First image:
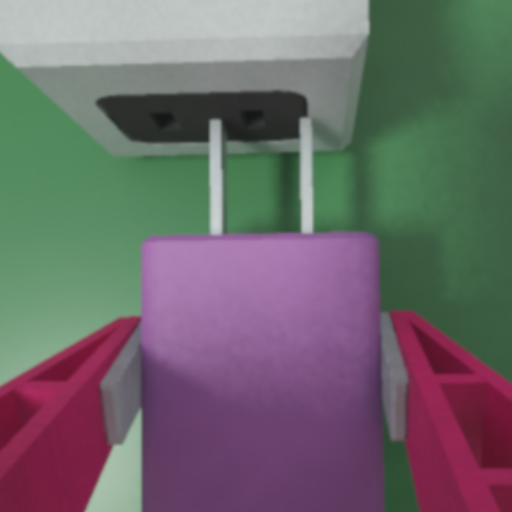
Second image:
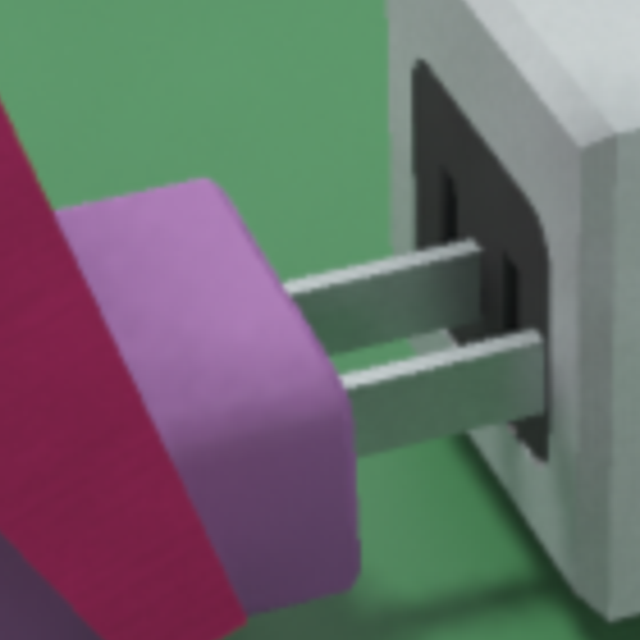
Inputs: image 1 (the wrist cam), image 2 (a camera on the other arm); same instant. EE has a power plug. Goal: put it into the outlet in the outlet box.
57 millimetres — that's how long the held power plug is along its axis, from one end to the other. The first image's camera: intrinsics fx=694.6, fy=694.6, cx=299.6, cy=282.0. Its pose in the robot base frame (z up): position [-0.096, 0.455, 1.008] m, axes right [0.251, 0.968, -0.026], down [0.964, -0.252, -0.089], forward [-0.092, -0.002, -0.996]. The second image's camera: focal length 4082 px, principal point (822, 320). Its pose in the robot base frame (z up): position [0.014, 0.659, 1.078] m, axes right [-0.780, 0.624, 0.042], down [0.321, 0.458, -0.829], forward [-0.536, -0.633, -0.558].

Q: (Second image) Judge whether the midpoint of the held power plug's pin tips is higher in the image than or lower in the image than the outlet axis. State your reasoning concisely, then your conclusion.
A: Tip at (512, 324), outlet at (478, 261)
Gap along the axis ≈ 0.3 mm
Pushed straight in, it lands at (515, 323)
Its miss has a component of 68.7 px down in the image
Scale that way ≈ 13.56 px/mm
Offset = 68.7 / 13.56 = 5.1 mm
Answer: lower
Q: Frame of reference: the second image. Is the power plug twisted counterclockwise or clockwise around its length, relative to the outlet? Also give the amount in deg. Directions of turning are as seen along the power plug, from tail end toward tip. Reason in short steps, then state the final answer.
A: Across its tip, its midline runs from (511, 288) to (513, 359)
Matched to the outlet, that would run from (511, 288) to (513, 359)
So it's rolled about 0°
Answer: 0°
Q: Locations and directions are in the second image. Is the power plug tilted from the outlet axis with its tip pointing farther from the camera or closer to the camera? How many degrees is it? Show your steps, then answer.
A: If it were straight, the power plug would be seen about 72° from end-on
It's seen about 73° from end-on
Its tail end leans 73 - 72 = 1° farther from the camera, so its tip points closer to the camera
Answer: 1° closer
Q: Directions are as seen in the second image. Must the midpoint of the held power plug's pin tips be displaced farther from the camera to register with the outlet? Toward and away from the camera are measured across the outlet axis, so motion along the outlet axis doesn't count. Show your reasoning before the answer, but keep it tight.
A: The second image: tip at (512, 324), outlet at (478, 261)
The first image: tip at (262, 123), outlet at (210, 121)
Let g be the gap along the axis, d the offset away from the second image's camera, and s the offset downward in the second image
s ≈ 5.1 mm
In the second image it looks -1.4 mm out along the axis: 0.95 g + 0.3 d = -1.4
In the first image it looks 7.5 mm across the axis (right is positive): -0.72 d + 0.7 s = 7.5
Solving: g = 0.3 mm, d = -5.5 mm
Answer: yes
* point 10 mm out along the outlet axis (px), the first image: (210, 189)
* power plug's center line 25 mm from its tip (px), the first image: (263, 295)
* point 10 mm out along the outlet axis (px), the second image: (351, 288)
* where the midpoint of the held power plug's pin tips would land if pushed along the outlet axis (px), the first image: (262, 121)
